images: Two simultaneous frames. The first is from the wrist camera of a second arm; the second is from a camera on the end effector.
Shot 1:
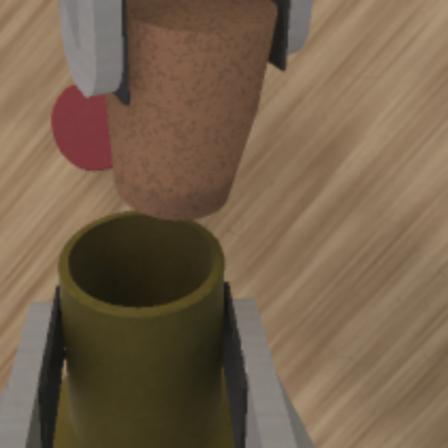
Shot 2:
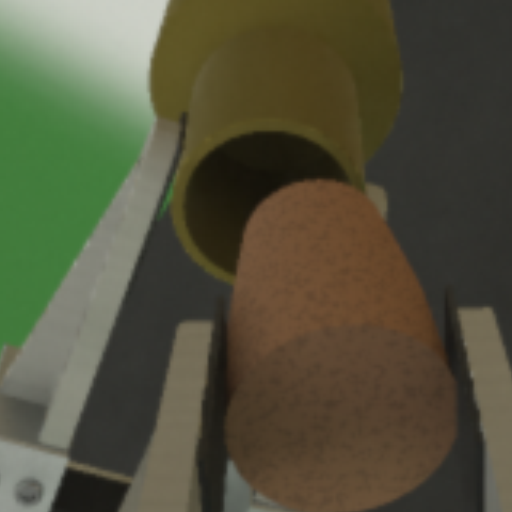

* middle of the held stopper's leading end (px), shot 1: (172, 185)
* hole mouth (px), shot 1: (141, 257)
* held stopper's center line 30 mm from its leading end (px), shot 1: (187, 44)
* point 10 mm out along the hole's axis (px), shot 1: (140, 214)
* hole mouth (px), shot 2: (269, 208)
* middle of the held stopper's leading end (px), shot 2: (314, 242)
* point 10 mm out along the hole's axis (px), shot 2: (267, 240)
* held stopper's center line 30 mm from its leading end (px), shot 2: (336, 375)
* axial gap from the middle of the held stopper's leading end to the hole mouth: 13.5 mm
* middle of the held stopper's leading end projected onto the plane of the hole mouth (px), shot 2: (314, 197)
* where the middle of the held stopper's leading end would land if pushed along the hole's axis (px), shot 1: (172, 242)
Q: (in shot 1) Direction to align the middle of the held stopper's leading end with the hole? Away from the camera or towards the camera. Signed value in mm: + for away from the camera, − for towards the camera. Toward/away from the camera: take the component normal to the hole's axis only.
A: -4.4
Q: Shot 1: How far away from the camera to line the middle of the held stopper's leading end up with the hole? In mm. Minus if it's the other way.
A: -4.4
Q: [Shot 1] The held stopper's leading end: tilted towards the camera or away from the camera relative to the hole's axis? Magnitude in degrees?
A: away, 1°
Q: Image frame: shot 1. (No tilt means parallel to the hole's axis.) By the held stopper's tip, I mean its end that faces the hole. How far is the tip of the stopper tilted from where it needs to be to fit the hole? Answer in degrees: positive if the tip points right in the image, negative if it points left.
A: -6°
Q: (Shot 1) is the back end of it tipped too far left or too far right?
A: right
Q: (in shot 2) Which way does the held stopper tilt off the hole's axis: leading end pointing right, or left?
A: left
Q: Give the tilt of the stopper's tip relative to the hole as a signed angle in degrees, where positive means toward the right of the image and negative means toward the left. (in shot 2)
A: -5°
